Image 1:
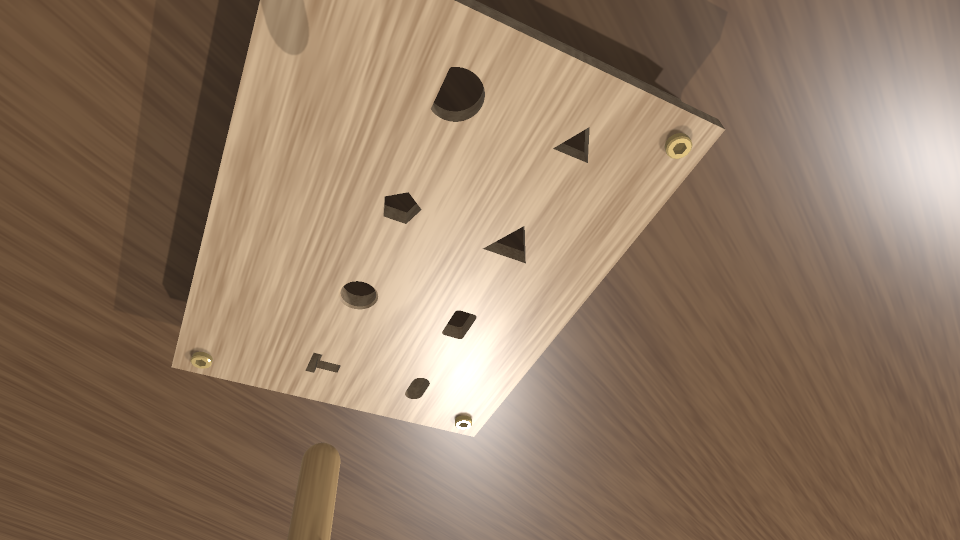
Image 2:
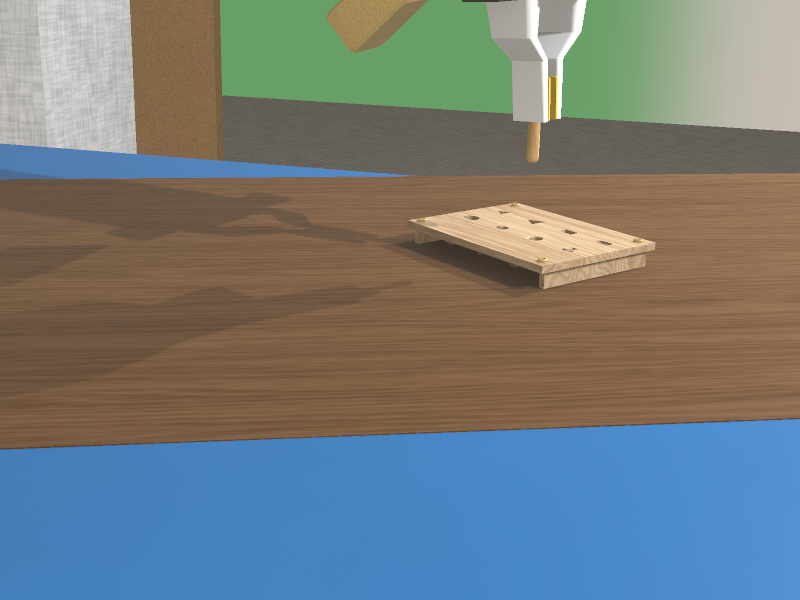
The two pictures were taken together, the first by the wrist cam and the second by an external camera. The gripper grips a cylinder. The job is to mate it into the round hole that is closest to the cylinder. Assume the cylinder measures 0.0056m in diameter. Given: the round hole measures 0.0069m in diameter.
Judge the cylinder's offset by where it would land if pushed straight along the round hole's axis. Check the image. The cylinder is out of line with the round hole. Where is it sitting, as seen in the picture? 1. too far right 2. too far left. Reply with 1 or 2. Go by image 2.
2
